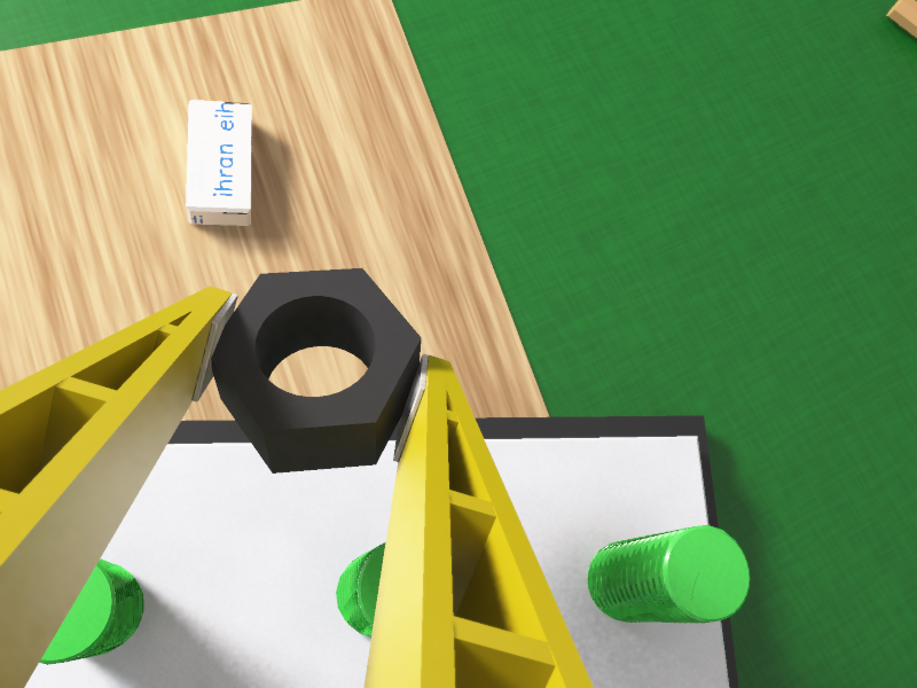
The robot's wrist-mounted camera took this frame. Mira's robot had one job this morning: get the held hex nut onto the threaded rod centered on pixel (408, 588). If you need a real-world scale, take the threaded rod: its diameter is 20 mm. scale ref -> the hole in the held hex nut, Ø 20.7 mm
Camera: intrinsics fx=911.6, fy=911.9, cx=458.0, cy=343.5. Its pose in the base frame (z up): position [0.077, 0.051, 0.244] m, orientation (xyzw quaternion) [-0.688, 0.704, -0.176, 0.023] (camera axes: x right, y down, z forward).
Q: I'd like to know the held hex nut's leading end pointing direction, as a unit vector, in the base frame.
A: [-0.28, -0.11, -0.95]

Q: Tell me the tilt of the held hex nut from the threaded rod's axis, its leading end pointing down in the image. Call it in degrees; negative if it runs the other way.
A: 16

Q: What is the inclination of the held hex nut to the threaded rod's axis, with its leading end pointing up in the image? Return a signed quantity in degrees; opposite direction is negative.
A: -16

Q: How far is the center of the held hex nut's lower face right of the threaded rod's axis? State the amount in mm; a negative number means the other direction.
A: -18.6

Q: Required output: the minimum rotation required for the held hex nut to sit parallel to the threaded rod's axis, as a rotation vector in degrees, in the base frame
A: [7, -16, 0]
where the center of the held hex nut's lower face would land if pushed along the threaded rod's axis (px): [317, 401]
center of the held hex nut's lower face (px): [320, 392]
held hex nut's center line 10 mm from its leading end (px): [317, 365]

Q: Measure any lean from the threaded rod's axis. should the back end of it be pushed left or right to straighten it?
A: right

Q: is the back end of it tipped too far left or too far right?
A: left
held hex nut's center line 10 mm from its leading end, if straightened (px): [324, 379]

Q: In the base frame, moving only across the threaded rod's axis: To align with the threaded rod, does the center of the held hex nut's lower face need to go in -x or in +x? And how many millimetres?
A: 36.4 mm -x
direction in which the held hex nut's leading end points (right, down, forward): [-0.07, 0.53, 0.84]

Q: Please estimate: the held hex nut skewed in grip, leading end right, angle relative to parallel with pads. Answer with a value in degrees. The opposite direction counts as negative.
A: 11

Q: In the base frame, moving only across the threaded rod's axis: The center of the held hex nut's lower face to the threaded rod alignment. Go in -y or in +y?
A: -y

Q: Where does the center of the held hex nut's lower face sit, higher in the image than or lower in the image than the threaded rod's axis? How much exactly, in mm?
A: 35.5 mm higher

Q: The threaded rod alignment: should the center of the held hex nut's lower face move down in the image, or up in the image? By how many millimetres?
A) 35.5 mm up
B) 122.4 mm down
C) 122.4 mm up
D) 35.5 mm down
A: D
